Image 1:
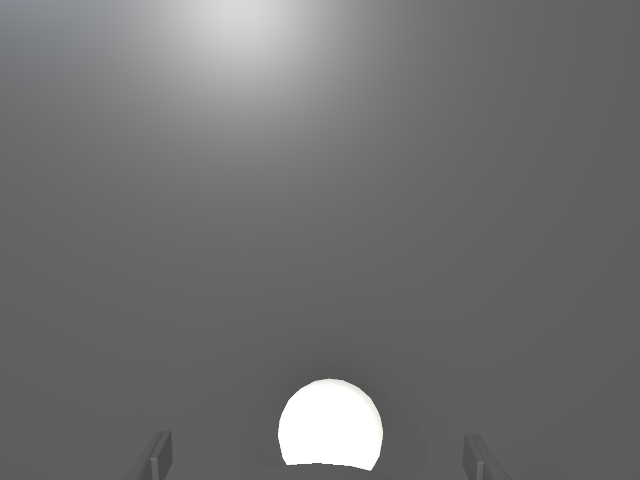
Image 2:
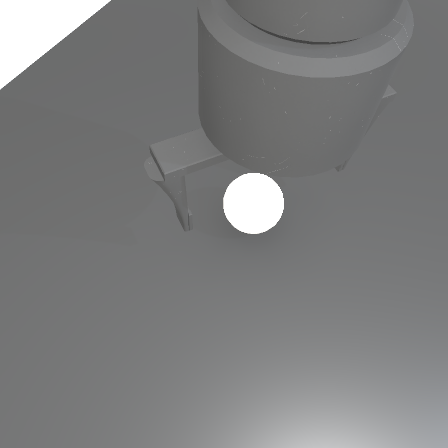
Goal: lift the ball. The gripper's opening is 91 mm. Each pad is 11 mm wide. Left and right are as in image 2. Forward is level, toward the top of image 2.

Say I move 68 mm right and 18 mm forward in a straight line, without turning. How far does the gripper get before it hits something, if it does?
About 31 mm
